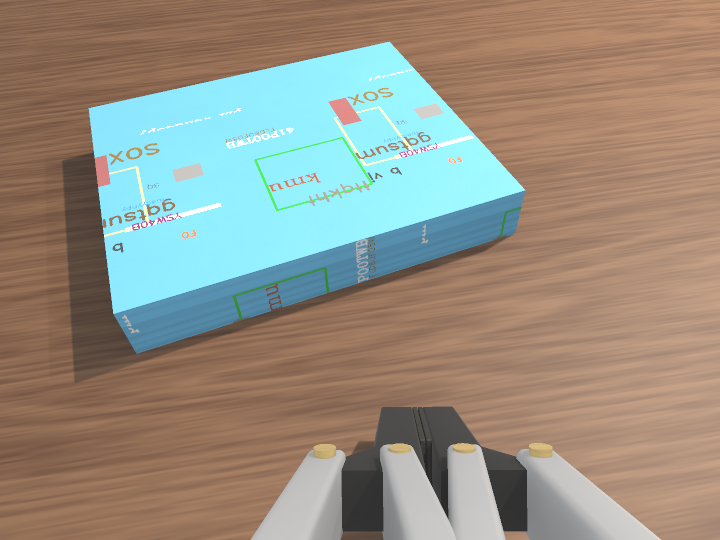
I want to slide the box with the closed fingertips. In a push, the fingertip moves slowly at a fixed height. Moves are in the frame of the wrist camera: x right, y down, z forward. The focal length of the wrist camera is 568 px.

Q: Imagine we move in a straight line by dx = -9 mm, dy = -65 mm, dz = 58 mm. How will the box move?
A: It slides, and turns counterclockwise by about 10° (seen from above).

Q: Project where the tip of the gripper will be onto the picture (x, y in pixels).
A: (378, 214)

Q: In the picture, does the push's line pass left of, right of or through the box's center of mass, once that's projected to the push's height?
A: Right of it
